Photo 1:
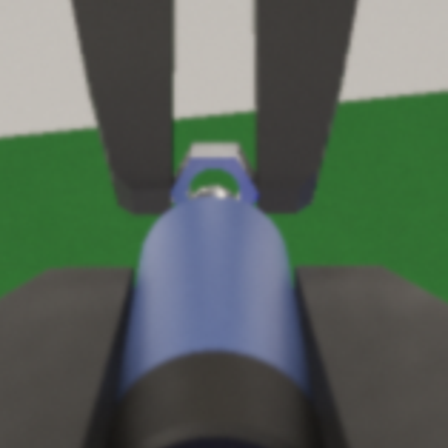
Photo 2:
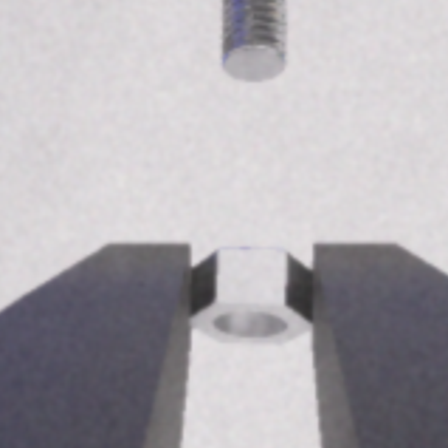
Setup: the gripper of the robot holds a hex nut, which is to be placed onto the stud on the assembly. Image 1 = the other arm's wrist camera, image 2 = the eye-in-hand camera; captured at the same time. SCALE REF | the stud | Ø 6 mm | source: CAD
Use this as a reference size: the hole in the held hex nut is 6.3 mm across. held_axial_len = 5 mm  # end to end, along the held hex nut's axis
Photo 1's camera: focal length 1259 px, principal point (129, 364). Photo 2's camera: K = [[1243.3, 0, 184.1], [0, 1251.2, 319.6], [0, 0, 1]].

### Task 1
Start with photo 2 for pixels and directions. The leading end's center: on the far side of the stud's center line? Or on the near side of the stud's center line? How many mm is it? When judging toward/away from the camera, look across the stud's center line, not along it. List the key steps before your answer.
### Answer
Photo 2: leading end at (252, 269), stud at (253, 66)
Photo 1: leading end at (213, 193), stud at (213, 213)
Let g be the gap along the axis, d the offset away from photo 2's camera, and s the offset to the right in photo 2
s ≈ 0.0 mm
In photo 2 it looks 17.0 mm out along the axis: 0.86 g + 0.51 d = 17.0
In photo 1 it looks 2.3 mm out along the axis: 0.27 g - 0.96 d = 2.3
Solving: g = 18.2 mm, d = 2.7 mm
So: 2.7 mm to the far side
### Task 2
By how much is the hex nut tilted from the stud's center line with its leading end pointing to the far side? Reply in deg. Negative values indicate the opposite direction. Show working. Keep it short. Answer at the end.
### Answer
If it were straight, the hex nut would be seen about 68° from end-on
It's seen about 67° from end-on
Its tail end leans 68 - 67 = 1° to the near side, so its leading end points to the far side
So: 1
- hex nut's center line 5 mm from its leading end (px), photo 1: (215, 182)
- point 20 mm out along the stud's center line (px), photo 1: (213, 167)
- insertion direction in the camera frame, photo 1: [-0.06, 0.38, -0.92]
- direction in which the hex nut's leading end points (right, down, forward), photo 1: [-0.10, 0.40, -0.91]
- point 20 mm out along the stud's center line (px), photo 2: (253, 276)
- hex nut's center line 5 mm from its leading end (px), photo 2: (250, 323)
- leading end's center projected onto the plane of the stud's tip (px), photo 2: (253, 82)
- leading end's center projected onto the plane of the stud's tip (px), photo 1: (214, 237)
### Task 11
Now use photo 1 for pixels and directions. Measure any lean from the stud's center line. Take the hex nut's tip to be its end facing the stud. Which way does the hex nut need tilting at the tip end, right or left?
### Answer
Right
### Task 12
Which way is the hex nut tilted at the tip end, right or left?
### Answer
Left
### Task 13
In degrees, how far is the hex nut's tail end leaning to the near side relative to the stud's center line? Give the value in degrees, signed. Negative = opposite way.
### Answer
1
